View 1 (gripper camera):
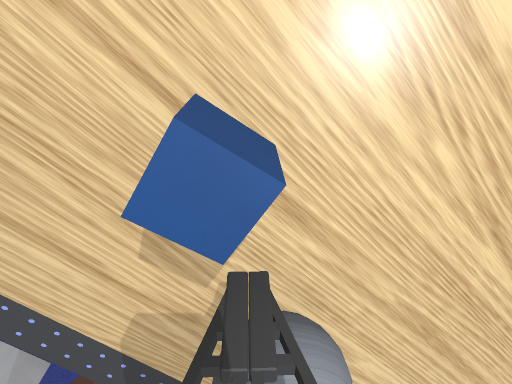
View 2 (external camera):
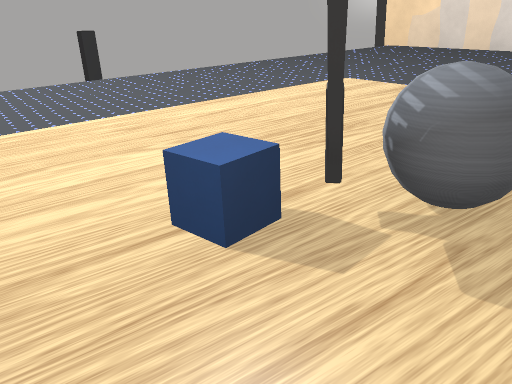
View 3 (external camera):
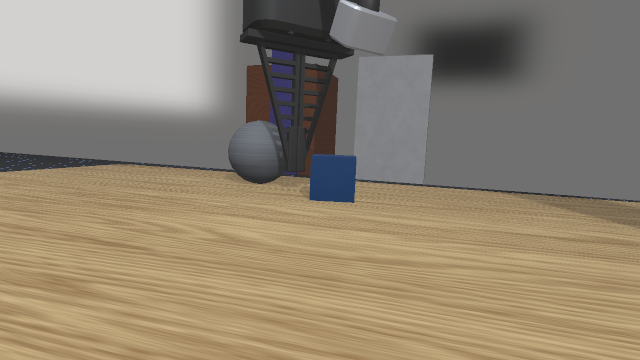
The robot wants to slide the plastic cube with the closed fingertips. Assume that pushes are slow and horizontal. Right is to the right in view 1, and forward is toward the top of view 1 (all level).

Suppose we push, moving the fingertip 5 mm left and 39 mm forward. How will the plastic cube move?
It slides along with almost no turn.
